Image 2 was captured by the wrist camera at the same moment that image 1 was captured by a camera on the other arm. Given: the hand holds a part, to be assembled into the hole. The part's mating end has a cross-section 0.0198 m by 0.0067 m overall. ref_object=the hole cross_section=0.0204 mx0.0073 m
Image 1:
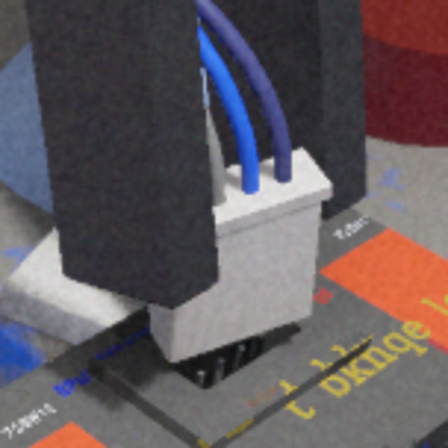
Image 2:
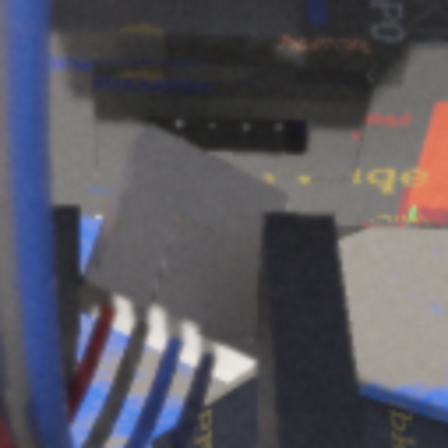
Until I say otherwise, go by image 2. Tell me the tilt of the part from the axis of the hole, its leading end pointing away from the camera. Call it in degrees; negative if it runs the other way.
1
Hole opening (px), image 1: (234, 345)
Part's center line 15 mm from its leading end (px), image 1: (232, 241)
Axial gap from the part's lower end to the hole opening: 5.2 mm

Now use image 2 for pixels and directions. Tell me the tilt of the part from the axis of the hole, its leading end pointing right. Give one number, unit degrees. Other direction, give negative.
14

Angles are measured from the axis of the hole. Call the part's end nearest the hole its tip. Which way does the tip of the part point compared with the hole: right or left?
Right
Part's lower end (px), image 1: (230, 323)
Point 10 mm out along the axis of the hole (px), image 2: (229, 203)
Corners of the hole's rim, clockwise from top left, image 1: (162, 362), (261, 302), (303, 328), (204, 391)

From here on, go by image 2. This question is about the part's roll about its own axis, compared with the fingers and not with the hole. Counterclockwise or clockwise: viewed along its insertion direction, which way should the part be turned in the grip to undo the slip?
It should be turned counterclockwise in the grip.

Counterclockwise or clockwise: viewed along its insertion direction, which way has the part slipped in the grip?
It has slipped clockwise in the grip.
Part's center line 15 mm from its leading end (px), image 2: (177, 273)
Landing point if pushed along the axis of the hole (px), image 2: (209, 135)

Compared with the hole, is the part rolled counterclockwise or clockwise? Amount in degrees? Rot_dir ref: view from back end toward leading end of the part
24° clockwise

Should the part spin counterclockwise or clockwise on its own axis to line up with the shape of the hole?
Counterclockwise
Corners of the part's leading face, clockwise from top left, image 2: (148, 121), (291, 193), (265, 215), (127, 146)
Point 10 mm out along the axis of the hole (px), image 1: (248, 285)
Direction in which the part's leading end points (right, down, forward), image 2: [0.25, -0.71, 0.66]
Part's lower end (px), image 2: (208, 169)
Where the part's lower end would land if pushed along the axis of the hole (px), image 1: (222, 353)
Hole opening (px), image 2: (228, 135)
